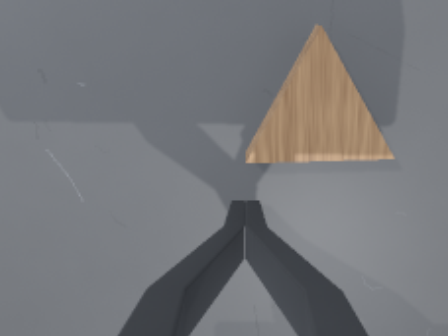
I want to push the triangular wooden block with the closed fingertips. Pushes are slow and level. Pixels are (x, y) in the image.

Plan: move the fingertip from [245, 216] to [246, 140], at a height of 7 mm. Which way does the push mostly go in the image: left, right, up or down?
up

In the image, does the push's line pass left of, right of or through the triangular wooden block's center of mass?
Left of it

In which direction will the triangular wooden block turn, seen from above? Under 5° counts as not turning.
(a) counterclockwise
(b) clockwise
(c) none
b
